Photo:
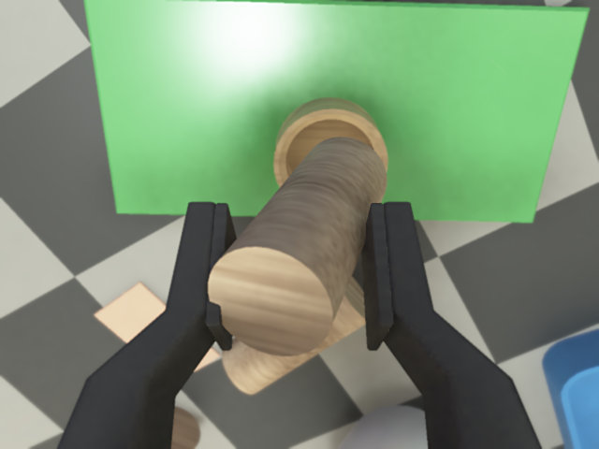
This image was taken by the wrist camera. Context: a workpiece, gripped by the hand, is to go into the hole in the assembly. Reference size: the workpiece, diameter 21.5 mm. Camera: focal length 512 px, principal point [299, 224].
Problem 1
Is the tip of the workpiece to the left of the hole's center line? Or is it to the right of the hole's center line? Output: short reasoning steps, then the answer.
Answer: Leading end at [343, 178], hole at [330, 165]
Gap along the axis ≈ 21.7 mm
Pushed straight in, it lands at [338, 149]
Its miss has a component of 10.0 px right
Scale that way ≈ 3.48 px/mm
Offset = 10.0 / 3.48 = 2.9 mm
So: Right

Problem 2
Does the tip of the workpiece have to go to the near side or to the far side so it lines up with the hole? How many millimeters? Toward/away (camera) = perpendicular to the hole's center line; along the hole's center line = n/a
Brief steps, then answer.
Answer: Leading end at [343, 178], hole at [330, 165]
Gap along the axis ≈ 21.7 mm
Pushed straight in, it lands at [338, 149]
Its miss has a component of 14.4 px to the near side
Scale that way ≈ 3.27 px/mm
Offset = 14.4 / 3.27 = 4.4 mm
So: 4.4 mm to the far side

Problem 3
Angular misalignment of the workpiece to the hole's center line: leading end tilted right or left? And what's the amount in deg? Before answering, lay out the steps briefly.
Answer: Leading end at [343, 178]
50 mm back along its center line: [275, 293]
If it were straight, that would be at [367, 296]
The difference has a component of 91.1 px left
At about 6.06 px/mm, that's 91.1 / 6.06 = 15.0 mm
Its tail end leans asin(15.0 / 50) = 17° that way, so its leading end points right
So: 17 degrees right
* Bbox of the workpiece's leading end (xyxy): [303, 136, 387, 216]
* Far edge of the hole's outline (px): [337, 205]
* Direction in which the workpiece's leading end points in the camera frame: [0.30, -0.46, 0.83]
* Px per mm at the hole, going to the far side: 3.2
